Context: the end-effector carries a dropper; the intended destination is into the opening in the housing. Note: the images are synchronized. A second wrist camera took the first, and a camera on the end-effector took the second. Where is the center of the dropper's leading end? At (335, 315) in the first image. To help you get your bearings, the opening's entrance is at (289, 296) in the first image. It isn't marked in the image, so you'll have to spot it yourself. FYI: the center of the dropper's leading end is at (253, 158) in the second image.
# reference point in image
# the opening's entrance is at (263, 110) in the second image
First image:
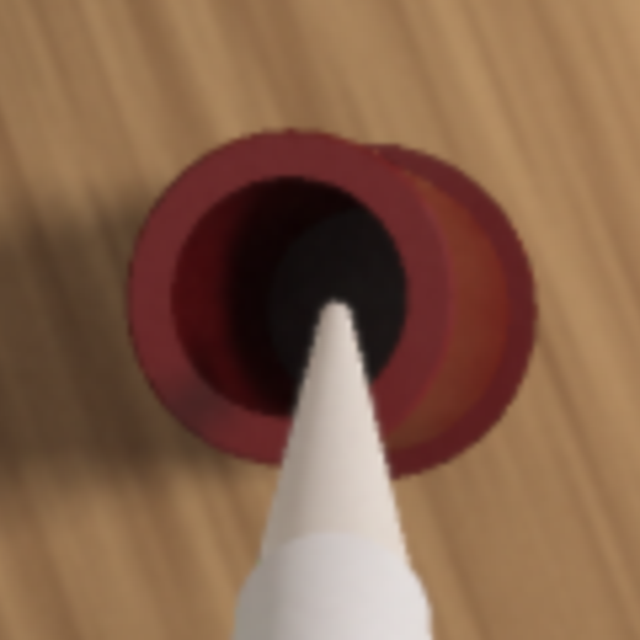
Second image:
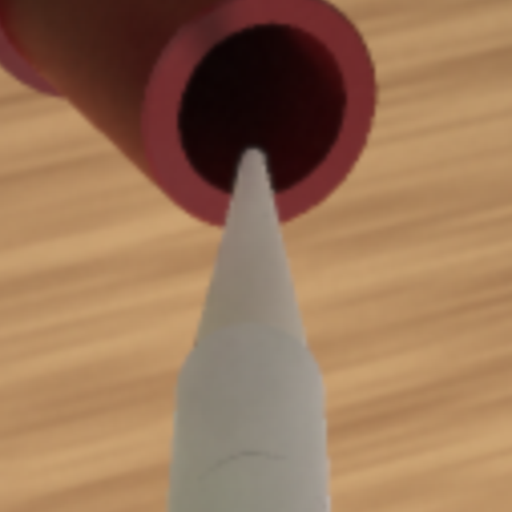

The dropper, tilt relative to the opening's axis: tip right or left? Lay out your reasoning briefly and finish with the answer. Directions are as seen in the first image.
Tip at (335, 315)
30 mm back along its center line: (333, 520)
If it were straight, that would be at (262, 304)
The difference has a component of 65.4 px right
At about 19.4 px/mm, that's 65.4 / 19.4 = 3.4 mm
Its tail end leans asin(3.4 / 30) = 7° that way, so its tip points left
=> left
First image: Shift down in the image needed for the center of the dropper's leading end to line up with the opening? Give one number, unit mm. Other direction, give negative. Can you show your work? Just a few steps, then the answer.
Tip at (335, 315), opening at (289, 296)
Gap along the axis ≈ 3.0 mm
Pushed straight in, it lands at (341, 316)
Its miss has a component of 20.3 px down in the image
Scale that way ≈ 16.67 px/mm
Offset = 20.3 / 16.67 = 1.2 mm
=> -1.2
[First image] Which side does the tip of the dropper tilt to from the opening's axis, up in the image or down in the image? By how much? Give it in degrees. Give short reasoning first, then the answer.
Tip at (335, 315)
30 mm back along its center line: (333, 520)
If it were straight, that would be at (262, 304)
The difference has a component of 216.6 px down in the image
At about 19.88 px/mm, that's 216.6 / 19.88 = 10.9 mm
Its tail end leans asin(10.9 / 30) = 21° that way, so its tip points up in the image
=> up, 21°
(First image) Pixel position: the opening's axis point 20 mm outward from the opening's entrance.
(238, 287)
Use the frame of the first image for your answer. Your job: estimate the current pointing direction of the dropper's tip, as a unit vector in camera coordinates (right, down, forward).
[0.01, -0.20, 0.98]
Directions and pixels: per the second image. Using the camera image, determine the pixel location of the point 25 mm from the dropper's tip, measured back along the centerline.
(251, 284)
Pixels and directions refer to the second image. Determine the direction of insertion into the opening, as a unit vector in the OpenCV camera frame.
[-0.37, -0.18, 0.91]
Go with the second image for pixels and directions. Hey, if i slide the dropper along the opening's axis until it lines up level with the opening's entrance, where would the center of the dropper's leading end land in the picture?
(238, 146)
